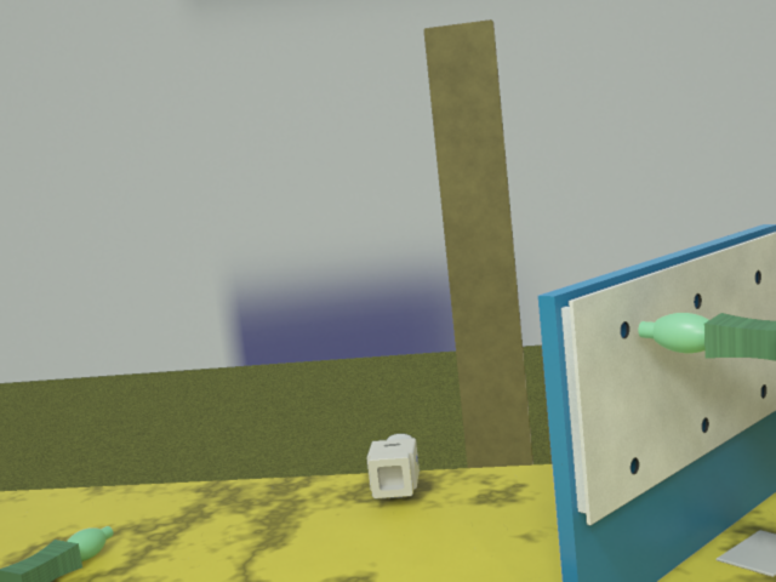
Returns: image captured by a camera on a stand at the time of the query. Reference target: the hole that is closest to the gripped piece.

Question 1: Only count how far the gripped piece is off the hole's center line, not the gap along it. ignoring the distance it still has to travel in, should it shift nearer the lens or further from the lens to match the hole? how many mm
nearer the lens, 4.2 mm
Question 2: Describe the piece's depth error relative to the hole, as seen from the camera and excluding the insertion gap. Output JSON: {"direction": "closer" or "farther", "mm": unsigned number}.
{"direction": "farther", "mm": 4.2}
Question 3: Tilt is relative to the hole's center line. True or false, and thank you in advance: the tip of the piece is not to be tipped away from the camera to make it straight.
False
